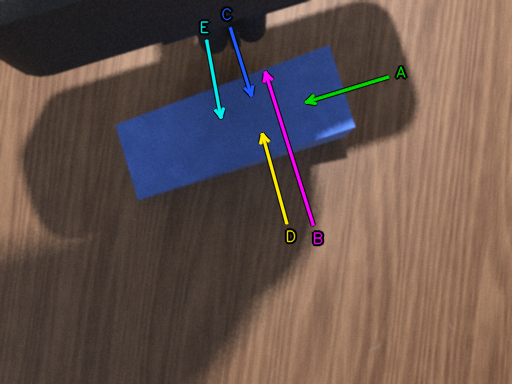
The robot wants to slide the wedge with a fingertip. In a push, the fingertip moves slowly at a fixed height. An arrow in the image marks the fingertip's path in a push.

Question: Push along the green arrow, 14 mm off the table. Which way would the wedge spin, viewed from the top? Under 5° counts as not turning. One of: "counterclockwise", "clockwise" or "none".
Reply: none
